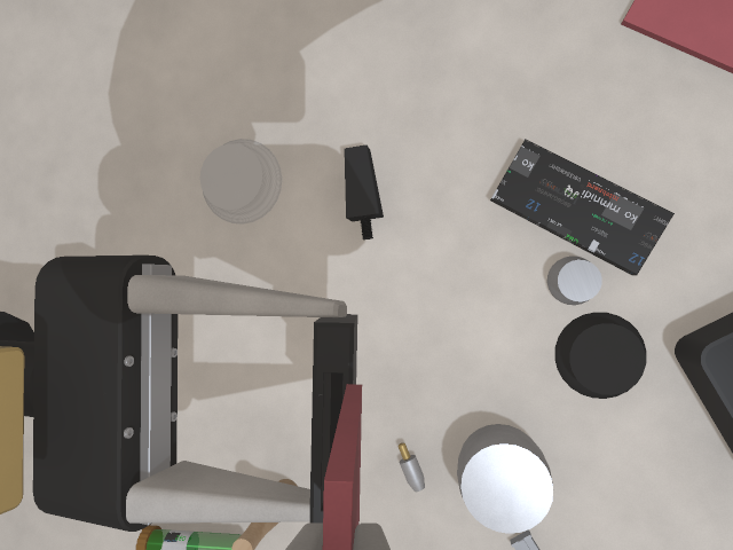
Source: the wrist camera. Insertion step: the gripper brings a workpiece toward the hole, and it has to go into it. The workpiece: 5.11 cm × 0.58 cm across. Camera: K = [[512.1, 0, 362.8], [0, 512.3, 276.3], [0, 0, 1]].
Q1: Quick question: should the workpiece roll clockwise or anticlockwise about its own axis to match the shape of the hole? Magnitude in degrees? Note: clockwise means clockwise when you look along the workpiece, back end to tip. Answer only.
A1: 0.0°
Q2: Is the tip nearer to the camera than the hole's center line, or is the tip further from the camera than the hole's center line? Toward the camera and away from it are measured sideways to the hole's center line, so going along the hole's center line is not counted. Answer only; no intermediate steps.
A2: further
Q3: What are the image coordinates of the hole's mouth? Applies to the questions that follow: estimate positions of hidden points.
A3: x=331, y=442
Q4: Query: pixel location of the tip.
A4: x=353, y=452
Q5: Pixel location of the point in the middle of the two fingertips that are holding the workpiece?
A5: x=342, y=548
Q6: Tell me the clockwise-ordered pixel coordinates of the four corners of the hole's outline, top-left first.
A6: x=323, y=372, x=342, y=373, x=339, y=511, x=320, y=510
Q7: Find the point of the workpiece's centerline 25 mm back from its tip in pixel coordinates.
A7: x=350, y=479
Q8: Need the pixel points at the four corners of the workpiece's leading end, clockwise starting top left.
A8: x=346, y=383, x=362, y=384, x=359, y=520, x=343, y=520
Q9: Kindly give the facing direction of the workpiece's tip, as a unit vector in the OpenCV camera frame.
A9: [0.02, 0.00, 1.00]
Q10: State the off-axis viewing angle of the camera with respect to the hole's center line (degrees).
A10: 18.3
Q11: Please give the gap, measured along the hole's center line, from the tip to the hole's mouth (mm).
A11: 3.4
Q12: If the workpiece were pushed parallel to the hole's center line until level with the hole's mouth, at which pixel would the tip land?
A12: x=353, y=449
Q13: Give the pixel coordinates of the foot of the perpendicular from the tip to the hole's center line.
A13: x=331, y=445
